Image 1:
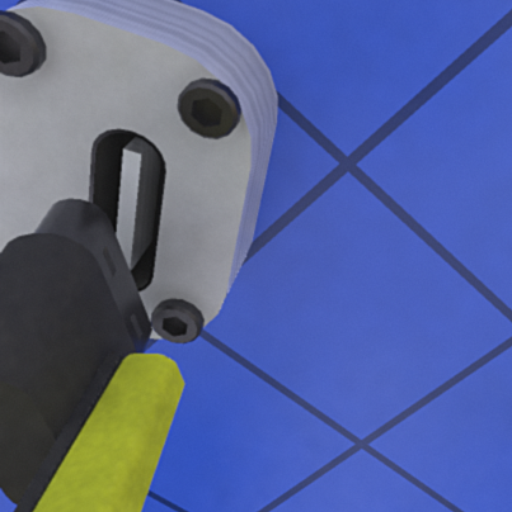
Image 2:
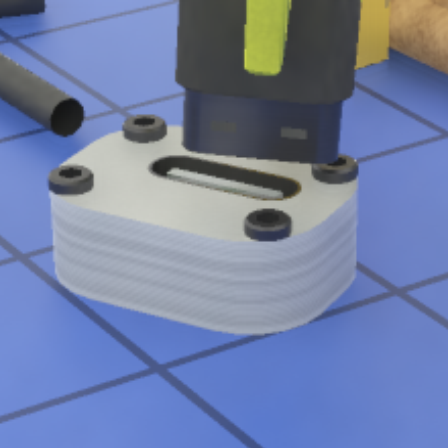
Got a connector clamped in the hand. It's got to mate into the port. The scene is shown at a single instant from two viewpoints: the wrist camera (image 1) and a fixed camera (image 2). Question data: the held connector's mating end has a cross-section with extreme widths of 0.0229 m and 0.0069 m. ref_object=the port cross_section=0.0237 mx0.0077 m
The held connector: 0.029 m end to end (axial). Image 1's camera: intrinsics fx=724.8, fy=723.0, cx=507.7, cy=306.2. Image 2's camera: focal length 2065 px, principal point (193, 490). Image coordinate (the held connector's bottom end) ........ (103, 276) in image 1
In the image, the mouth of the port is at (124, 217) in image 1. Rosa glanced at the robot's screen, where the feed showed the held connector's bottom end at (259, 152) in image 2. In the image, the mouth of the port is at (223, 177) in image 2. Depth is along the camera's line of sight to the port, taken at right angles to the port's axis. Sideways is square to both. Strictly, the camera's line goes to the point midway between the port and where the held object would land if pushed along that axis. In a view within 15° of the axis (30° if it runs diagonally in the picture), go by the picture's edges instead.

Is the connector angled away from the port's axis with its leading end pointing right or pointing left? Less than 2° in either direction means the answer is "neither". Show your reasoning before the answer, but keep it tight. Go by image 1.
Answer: Leading end at (103, 276)
20 mm back along its center line: (49, 387)
If it were straight, that would be at (24, 381)
The difference has a component of 24.3 px right
At about 10.62 px/mm, that's 24.3 / 10.62 = 2.3 mm
Its back end leans asin(2.3 / 20) = 7° that way, so its leading end points left
So: left

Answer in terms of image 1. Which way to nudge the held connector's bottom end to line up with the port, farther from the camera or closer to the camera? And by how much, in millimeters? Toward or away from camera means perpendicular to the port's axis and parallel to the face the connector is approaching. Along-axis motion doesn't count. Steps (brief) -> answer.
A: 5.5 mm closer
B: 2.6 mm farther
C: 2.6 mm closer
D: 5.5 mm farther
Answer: Image 1: leading end at (103, 276), port at (124, 217)
Image 2: leading end at (259, 152), port at (223, 177)
Let g be the gap along the axis, d the offset away from image 1's camera, and s the offset to the right in image 1
s ≈ 2.4 mm
In image 1 it looks 7.5 mm out along the axis: 0.61 g + 0.79 d - 0.01 s = 7.5
In image 2 it looks 3.5 mm out along the axis: 0.91 g - 0.33 d + 0.25 s = 3.5
Solving: g = 5.2 mm, d = 5.5 mm
So: A

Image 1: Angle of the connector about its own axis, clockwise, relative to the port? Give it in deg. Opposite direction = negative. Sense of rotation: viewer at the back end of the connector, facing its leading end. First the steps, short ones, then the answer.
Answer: Across its leading end, its midline runs from (75, 278) to (132, 274)
Matched to the port, that would run from (73, 270) to (133, 281)
So it's rolled about 21° counterclockwise
So: -21
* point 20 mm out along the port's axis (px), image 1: (50, 308)
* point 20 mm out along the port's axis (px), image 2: (222, 47)
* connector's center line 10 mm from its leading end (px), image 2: (264, 84)
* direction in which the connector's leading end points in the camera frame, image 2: [-0.05, 0.89, 0.46]
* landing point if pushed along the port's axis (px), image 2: (259, 185)
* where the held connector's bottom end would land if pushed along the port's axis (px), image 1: (120, 254)

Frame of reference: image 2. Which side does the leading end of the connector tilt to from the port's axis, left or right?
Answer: left

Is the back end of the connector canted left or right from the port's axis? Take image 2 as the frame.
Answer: right

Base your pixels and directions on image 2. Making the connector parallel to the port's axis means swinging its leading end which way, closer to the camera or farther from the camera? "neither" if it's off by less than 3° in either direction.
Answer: farther

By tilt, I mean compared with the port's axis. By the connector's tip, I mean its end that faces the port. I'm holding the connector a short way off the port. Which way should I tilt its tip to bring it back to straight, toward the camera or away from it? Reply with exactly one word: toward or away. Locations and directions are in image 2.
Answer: away
